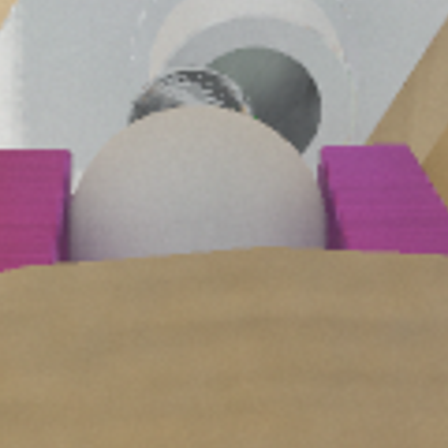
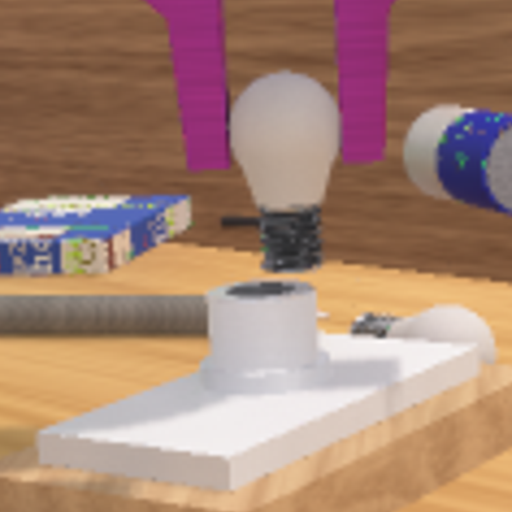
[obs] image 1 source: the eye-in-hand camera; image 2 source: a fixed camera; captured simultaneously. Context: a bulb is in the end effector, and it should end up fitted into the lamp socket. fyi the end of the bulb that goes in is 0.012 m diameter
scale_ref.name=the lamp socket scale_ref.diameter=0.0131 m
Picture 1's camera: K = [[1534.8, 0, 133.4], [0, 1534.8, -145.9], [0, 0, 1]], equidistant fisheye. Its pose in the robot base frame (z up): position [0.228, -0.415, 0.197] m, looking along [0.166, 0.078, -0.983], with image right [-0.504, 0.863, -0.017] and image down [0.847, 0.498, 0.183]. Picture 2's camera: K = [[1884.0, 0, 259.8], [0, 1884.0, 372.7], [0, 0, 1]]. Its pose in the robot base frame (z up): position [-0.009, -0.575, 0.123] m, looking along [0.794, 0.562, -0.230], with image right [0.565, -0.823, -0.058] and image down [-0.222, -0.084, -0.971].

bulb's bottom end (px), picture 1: (191, 123)
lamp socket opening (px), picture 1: (253, 111)
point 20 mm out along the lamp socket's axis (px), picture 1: (267, 193)
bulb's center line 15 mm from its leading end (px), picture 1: (194, 185)
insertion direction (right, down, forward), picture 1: [0.02, -0.18, 0.98]
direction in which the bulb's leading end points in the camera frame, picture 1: [0.02, -0.18, 0.98]
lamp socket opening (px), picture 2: (261, 289)
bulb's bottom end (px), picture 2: (292, 268)
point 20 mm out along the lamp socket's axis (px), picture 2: (254, 180)
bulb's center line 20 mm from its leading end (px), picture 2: (286, 157)
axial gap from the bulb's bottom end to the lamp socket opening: 3.7 mm
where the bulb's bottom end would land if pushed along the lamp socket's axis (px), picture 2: (294, 288)
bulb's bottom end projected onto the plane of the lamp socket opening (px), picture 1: (190, 109)

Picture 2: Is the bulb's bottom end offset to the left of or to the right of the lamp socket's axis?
right

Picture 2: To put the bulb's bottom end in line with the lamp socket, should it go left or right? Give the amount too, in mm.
6.0 mm left

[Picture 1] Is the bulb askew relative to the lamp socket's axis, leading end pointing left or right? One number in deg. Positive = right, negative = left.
0.0
